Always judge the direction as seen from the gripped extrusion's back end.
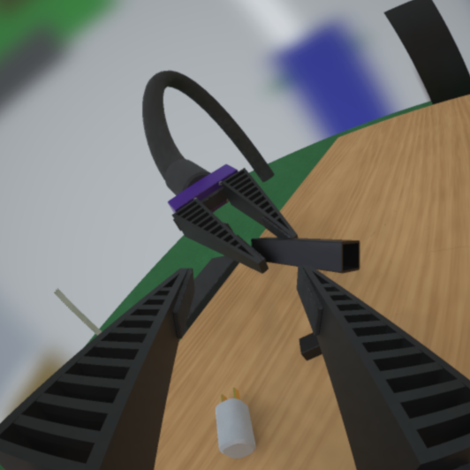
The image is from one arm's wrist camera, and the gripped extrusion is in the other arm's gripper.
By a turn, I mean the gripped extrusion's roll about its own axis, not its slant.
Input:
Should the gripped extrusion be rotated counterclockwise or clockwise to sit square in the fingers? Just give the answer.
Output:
clockwise

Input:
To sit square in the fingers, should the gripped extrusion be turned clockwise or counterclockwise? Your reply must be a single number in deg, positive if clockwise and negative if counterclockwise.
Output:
32
